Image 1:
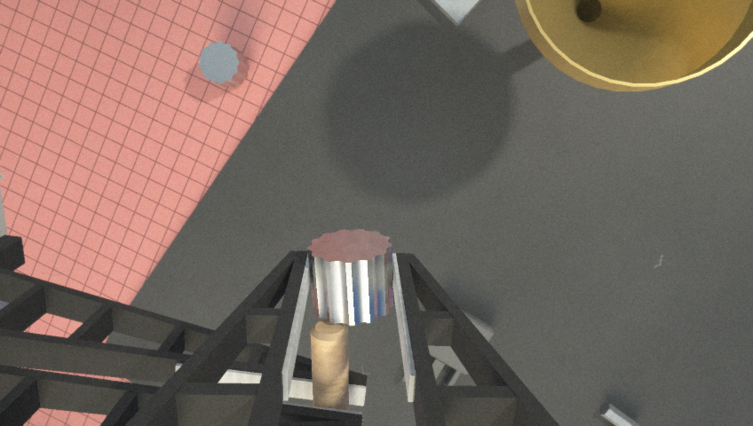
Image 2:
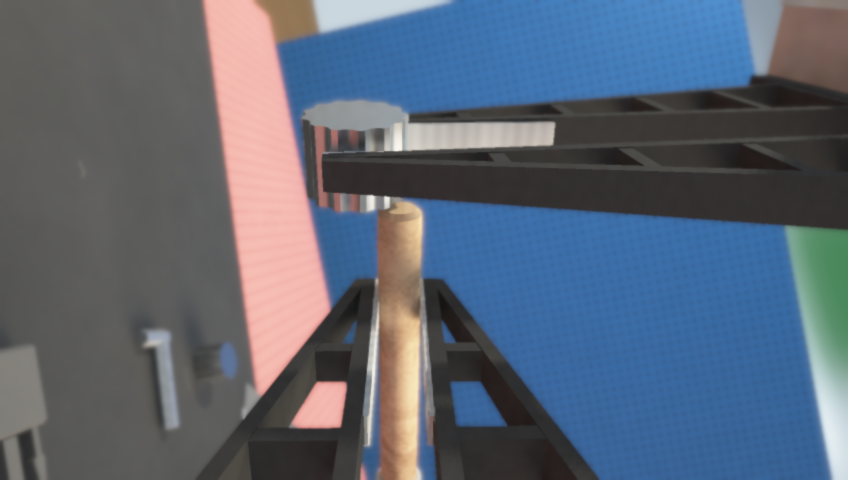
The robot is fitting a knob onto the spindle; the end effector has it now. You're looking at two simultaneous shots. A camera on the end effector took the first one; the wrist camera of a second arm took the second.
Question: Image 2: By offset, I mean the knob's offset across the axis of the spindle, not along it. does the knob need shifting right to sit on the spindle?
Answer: yes

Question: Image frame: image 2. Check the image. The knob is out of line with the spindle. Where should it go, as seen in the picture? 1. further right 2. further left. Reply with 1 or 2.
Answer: 1

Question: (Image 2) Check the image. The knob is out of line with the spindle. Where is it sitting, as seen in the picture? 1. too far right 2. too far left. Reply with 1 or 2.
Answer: 2

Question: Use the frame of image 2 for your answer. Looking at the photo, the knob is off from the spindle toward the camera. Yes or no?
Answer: No

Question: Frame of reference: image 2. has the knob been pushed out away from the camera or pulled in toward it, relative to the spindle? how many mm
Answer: pushed out away from the camera, 4.4 mm

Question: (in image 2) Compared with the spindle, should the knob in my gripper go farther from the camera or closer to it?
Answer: It should go closer to the camera.

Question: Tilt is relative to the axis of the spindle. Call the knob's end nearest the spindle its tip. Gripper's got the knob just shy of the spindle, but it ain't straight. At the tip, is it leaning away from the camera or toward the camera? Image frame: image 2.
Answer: Away

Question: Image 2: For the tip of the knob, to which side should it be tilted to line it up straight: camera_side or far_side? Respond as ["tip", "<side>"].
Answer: ["tip", "camera_side"]
